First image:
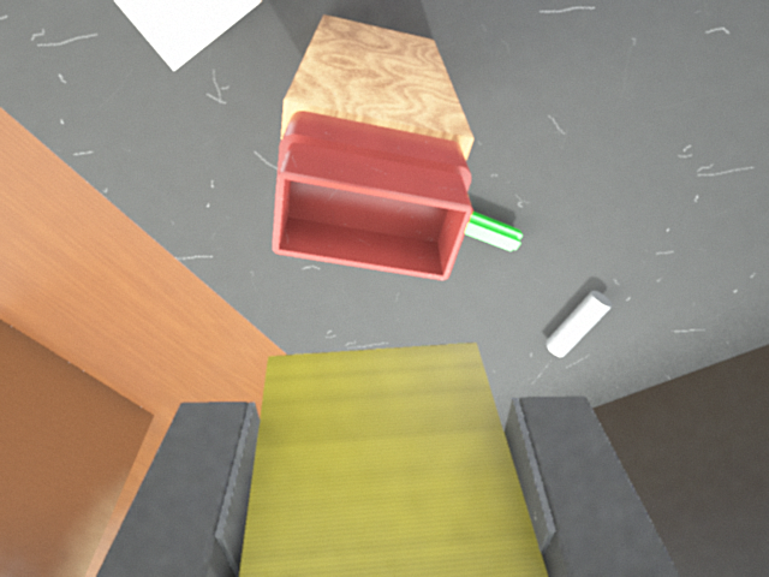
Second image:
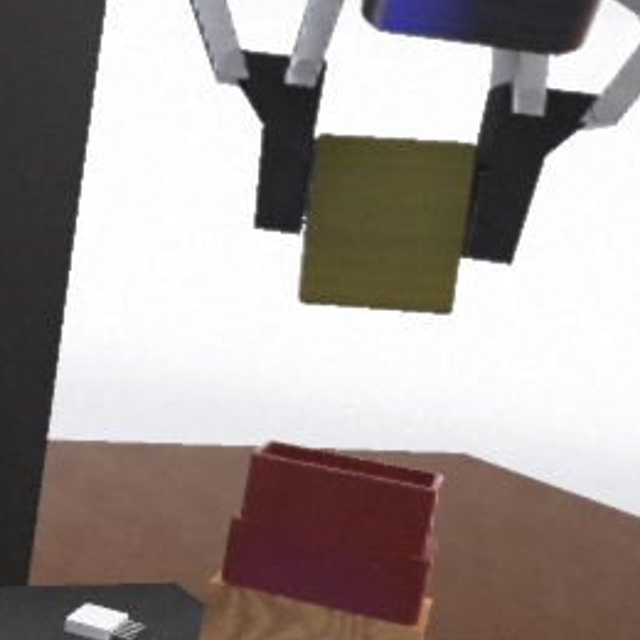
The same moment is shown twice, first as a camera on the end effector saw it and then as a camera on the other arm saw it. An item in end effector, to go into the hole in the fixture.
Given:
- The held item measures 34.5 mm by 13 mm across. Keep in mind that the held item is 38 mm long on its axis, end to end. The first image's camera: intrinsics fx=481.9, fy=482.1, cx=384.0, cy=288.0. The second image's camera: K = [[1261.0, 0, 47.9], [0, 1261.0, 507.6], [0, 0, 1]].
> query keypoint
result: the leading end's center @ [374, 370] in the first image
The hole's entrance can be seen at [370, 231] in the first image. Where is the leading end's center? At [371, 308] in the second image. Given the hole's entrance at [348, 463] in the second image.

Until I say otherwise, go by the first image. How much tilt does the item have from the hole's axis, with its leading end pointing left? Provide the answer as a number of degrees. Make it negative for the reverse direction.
4
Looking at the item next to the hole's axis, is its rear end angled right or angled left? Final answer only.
Right
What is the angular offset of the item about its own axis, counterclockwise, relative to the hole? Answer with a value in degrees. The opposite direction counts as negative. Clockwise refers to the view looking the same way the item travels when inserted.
12
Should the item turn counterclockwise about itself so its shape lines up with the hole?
No
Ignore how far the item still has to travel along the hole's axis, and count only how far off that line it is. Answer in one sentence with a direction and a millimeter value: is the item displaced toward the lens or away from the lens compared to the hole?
It is displaced 6.1 mm away from the lens.
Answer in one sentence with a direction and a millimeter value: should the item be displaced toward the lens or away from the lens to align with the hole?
It should be displaced 6.1 mm toward the lens.
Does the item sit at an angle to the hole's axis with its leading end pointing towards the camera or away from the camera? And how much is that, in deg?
Towards, 2 deg
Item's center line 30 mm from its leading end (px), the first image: [389, 553]
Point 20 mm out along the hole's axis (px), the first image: [368, 286]
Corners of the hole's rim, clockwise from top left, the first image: [284, 178], [466, 211], [443, 276], [278, 249]
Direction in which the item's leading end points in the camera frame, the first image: [-0.08, -0.65, 0.75]
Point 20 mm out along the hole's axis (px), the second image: [365, 379]
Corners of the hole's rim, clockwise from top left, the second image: [258, 453], [272, 441], [437, 474], [431, 488]
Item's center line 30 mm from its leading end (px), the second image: [388, 175]
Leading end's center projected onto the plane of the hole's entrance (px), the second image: [342, 457]
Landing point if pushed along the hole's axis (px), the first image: [374, 253]
